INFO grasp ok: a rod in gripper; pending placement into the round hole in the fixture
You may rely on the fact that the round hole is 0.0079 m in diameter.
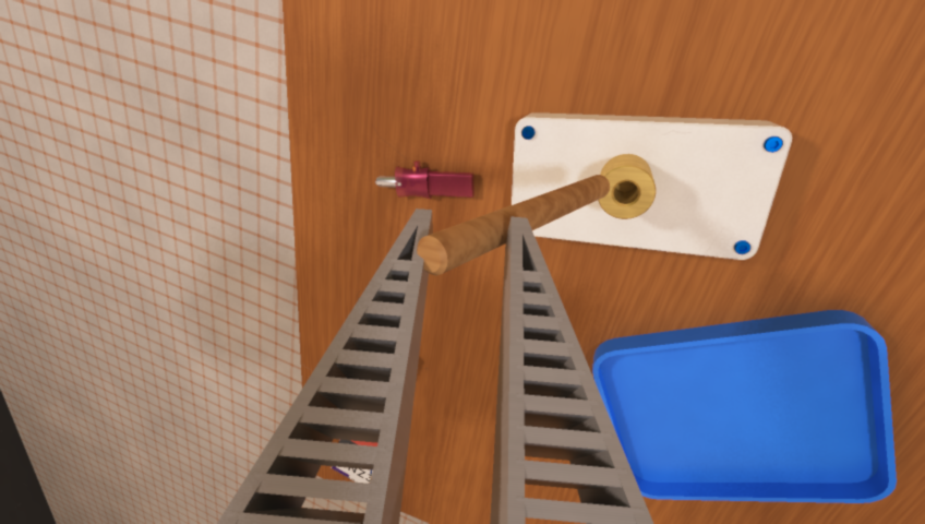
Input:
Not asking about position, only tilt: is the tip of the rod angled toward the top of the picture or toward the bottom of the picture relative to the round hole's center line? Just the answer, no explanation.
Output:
down

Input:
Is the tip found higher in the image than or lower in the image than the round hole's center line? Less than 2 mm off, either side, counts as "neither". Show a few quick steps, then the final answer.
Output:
Tip at (599, 186), round hole at (626, 193)
Gap along the axis ≈ 14.7 mm
Pushed straight in, it lands at (600, 175)
Its miss has a component of 16.2 px toward the top of the picture
Scale that way ≈ 2.95 px/mm
Offset = 16.2 / 2.95 = 5.5 mm
Final answer: higher

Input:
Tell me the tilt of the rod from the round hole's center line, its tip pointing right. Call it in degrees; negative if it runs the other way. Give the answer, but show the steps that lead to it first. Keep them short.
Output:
Tip at (599, 186)
50 mm back along its center line: (512, 222)
If it were straight, that would be at (590, 247)
The difference has a component of 81.0 px left
At about 4.7 px/mm, that's 81.0 / 4.7 = 17.2 mm
Its rear end leans asin(17.2 / 50) = 20° that way, so its tip points right
Final answer: 20

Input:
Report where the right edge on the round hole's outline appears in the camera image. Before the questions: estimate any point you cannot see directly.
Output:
(638, 194)

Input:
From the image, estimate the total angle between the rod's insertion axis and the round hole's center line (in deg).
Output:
20
